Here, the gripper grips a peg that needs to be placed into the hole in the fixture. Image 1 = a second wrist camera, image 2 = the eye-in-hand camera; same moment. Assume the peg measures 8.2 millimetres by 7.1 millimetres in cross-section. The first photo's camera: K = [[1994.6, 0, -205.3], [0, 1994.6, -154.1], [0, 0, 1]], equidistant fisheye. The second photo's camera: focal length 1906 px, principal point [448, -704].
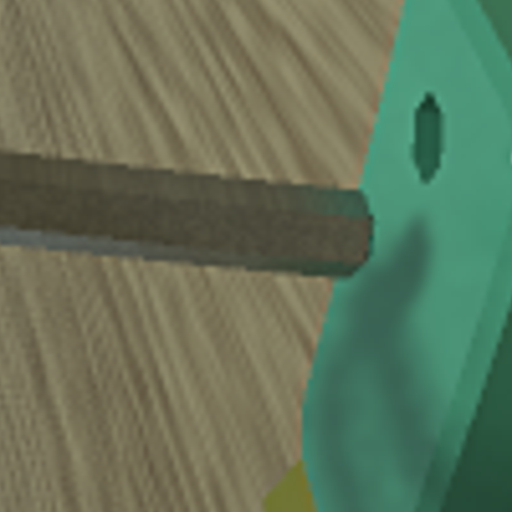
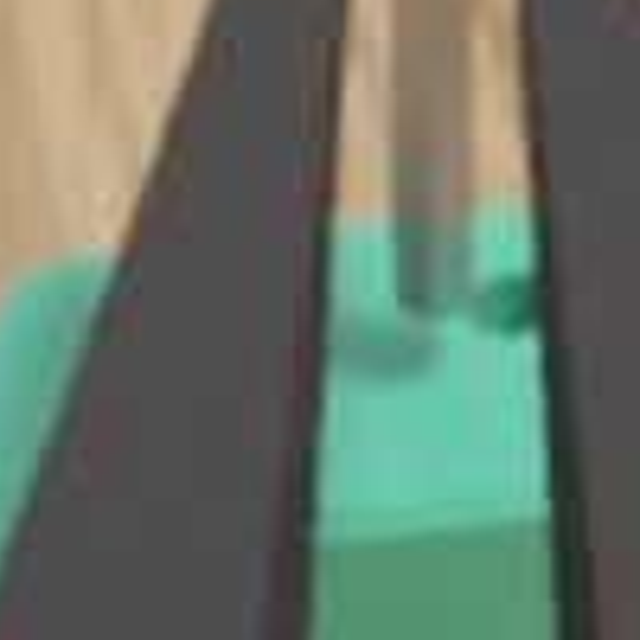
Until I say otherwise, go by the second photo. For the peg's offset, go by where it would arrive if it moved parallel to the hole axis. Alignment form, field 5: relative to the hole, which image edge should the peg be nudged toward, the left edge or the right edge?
Right edge
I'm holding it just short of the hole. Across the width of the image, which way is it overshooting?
To the left.
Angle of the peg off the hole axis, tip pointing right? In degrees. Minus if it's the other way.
-6
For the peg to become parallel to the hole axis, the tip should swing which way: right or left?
right
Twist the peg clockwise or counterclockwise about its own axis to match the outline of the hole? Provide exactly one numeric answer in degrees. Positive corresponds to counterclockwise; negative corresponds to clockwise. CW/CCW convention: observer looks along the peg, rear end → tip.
1
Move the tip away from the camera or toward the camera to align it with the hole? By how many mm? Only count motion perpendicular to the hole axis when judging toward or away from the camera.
5.7 mm away
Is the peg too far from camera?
No
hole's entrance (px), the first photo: [427, 138]
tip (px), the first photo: [360, 235]
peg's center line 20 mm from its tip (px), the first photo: [150, 214]
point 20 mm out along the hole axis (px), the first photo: [218, 135]
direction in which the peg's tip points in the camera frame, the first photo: [0.99, 0.14, 0.08]
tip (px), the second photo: [432, 296]
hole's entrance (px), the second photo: [510, 304]
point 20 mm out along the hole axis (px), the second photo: [488, 111]
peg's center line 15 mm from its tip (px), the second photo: [432, 145]
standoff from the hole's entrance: 6.6 mm
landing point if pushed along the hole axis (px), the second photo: [441, 360]
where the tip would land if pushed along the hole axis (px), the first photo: [428, 235]
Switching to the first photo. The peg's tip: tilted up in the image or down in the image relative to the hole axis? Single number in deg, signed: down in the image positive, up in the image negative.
5
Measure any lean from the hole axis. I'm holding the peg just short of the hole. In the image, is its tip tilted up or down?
Down
